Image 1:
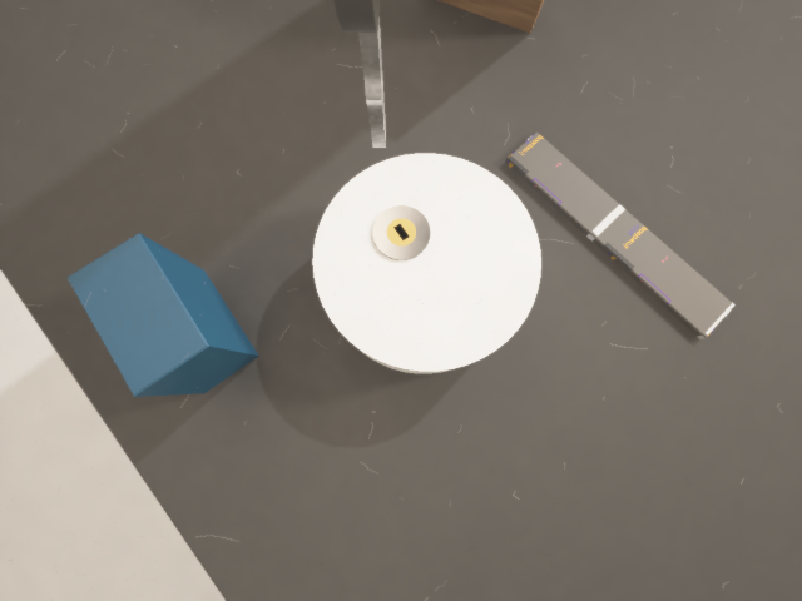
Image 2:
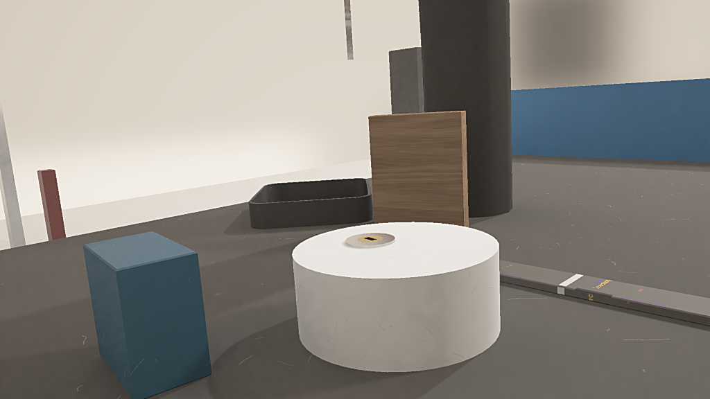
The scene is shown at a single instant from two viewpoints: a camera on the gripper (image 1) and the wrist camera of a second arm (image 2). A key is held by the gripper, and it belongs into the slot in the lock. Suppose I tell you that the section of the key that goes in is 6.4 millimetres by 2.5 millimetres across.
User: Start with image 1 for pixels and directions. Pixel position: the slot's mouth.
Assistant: (401, 232)
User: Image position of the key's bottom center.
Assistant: (379, 143)
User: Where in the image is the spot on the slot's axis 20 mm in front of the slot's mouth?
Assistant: (401, 211)
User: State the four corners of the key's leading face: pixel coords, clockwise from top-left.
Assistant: (373, 139), (385, 139), (385, 147), (373, 147)
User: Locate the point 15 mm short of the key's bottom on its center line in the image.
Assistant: (374, 88)
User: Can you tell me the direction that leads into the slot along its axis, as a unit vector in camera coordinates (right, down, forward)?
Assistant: [0.00, 0.21, 0.98]
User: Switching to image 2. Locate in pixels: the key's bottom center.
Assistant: (350, 59)
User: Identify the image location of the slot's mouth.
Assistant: (370, 238)
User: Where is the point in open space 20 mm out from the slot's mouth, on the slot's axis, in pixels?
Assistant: (367, 198)
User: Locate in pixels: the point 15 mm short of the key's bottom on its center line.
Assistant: (348, 23)
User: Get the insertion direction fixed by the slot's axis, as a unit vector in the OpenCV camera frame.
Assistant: [0.06, 0.98, 0.18]
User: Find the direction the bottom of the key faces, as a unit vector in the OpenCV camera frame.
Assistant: [0.06, 0.98, 0.17]
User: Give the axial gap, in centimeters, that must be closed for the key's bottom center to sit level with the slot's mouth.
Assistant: 8.37 cm
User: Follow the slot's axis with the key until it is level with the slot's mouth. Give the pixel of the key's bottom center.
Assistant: (362, 247)
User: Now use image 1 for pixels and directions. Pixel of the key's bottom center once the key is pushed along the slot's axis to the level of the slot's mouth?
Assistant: (390, 265)
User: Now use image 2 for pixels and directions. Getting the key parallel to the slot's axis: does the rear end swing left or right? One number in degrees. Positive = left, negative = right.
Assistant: 0
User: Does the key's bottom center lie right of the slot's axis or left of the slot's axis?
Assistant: Left
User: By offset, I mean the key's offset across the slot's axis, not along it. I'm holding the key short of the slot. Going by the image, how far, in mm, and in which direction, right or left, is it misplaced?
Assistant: 4.1 mm, left
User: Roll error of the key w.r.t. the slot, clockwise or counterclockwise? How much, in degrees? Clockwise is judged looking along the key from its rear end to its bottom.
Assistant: 34 degrees clockwise
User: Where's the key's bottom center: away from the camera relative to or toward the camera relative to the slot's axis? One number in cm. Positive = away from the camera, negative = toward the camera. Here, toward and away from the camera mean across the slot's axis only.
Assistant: -1.48
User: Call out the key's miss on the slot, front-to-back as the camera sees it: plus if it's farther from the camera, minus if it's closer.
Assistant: -14.8 mm
